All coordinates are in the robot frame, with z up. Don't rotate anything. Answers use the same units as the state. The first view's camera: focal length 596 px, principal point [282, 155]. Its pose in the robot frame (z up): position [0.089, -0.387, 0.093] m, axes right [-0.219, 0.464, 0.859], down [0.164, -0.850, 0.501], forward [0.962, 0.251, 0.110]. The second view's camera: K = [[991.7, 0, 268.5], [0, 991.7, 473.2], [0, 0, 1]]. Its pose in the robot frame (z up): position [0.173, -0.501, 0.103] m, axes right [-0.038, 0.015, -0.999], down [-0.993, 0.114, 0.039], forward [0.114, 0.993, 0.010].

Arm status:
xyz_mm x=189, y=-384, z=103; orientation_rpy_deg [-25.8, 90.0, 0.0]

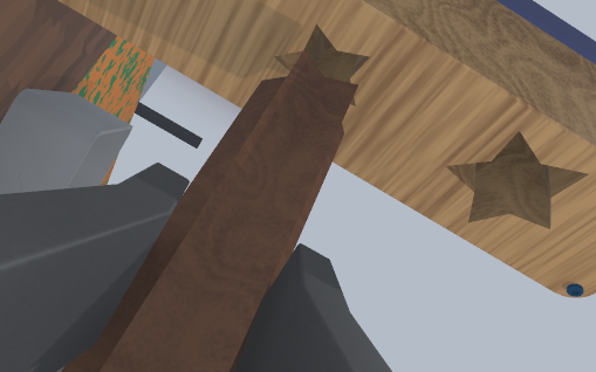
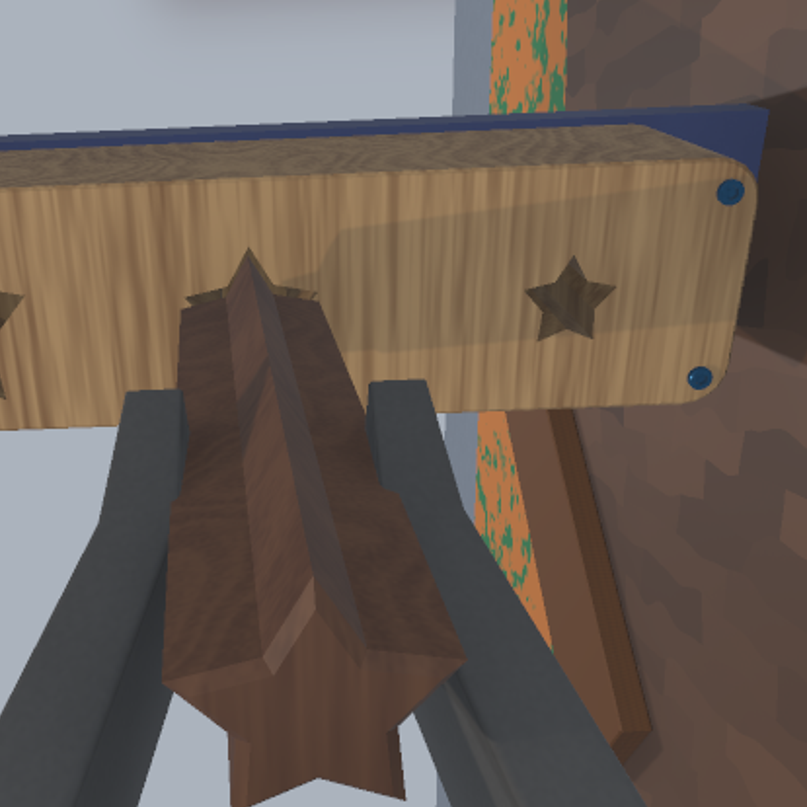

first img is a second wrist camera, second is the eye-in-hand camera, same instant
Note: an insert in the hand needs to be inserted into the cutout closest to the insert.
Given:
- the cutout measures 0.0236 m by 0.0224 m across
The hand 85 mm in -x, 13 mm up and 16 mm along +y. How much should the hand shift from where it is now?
x=-85, y=16, z=13
